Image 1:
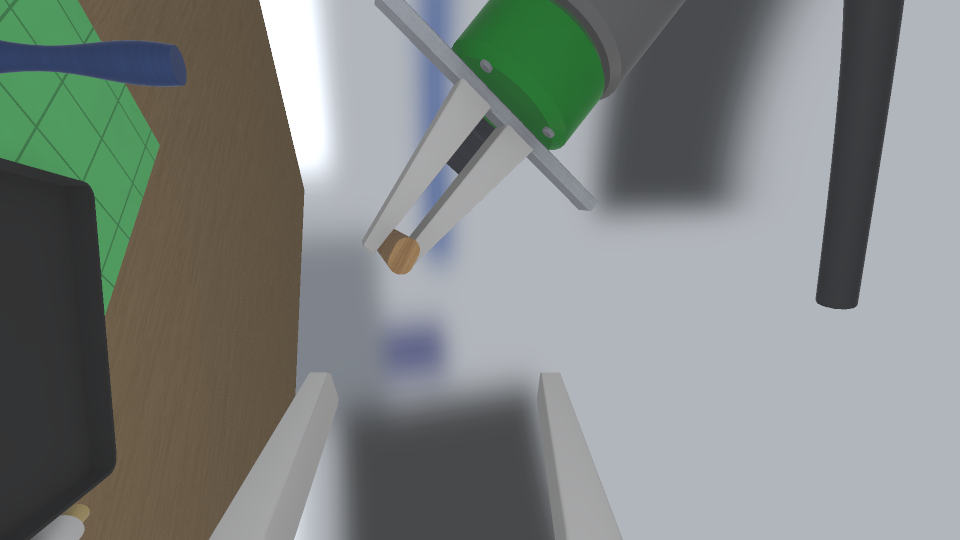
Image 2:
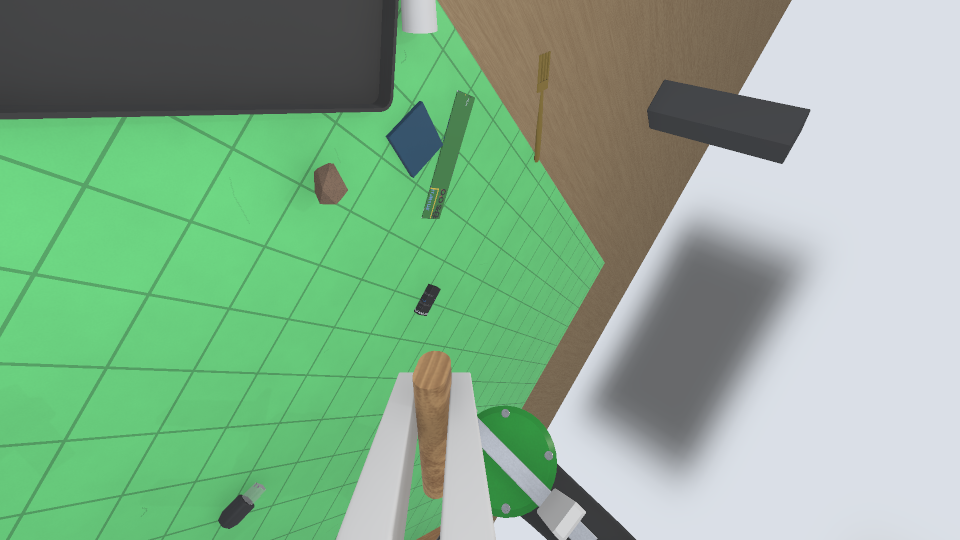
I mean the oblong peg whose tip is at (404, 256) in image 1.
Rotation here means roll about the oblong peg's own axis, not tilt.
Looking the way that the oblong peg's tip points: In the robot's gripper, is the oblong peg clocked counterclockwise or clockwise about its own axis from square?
clockwise
